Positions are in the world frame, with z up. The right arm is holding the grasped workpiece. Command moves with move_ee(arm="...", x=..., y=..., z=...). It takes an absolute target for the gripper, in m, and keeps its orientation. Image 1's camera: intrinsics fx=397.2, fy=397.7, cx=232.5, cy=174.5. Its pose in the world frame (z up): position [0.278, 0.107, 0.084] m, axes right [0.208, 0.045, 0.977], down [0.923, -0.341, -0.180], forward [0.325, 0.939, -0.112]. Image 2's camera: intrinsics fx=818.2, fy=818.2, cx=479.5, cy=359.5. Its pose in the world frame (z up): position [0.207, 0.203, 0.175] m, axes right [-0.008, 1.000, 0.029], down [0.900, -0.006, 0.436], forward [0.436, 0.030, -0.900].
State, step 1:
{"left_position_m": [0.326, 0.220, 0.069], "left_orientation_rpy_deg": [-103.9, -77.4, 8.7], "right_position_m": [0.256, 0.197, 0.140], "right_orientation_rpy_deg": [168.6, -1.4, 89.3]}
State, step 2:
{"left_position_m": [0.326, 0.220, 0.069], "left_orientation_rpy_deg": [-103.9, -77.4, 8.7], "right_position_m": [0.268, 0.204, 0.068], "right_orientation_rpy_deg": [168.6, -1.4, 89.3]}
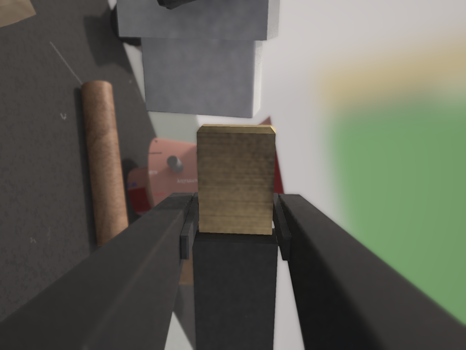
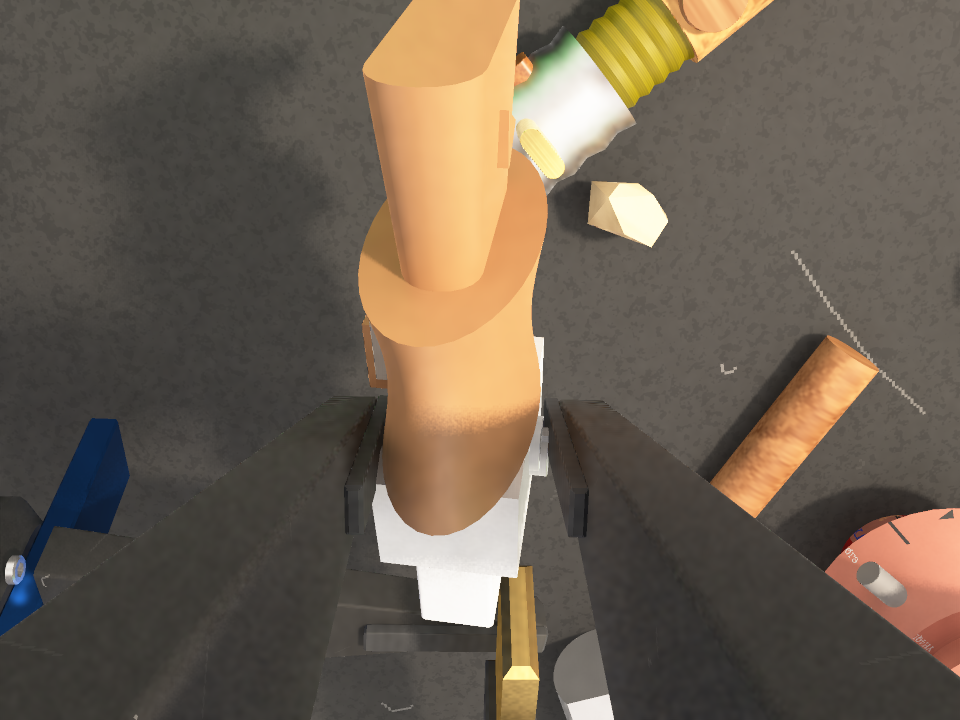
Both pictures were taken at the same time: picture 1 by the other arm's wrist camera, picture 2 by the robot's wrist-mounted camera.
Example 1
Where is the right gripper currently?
[0.268, 0.204, 0.068]
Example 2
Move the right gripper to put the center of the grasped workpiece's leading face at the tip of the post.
move_ee(arm="right", x=0.275, y=0.212, z=0.075)
